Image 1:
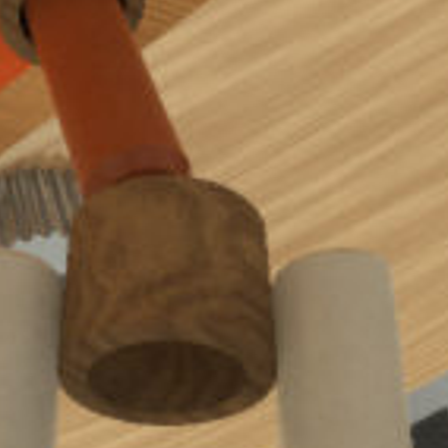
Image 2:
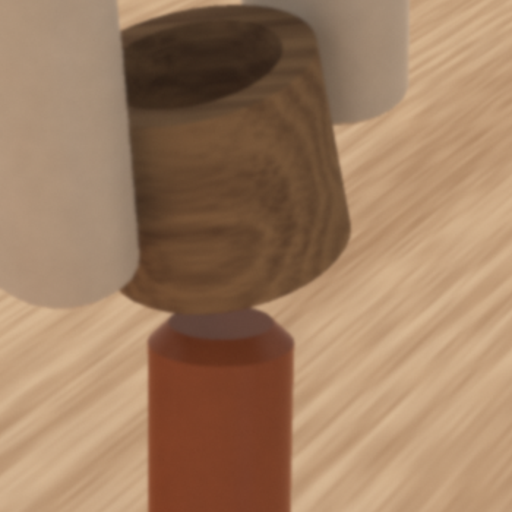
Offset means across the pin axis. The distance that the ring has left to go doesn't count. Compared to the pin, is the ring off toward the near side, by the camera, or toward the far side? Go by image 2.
Toward the far side, 0.8 mm.

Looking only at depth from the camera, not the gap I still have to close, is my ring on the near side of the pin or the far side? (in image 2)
It's on the far side.

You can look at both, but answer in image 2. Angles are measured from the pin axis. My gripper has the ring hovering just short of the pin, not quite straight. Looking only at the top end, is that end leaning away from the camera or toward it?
Toward the camera.

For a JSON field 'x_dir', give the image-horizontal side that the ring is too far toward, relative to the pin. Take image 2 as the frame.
right

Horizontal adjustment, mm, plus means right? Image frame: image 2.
-0.8 mm

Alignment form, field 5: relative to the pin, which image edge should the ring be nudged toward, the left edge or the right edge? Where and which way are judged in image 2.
Left edge

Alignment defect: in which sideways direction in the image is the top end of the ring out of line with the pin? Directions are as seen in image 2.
Left
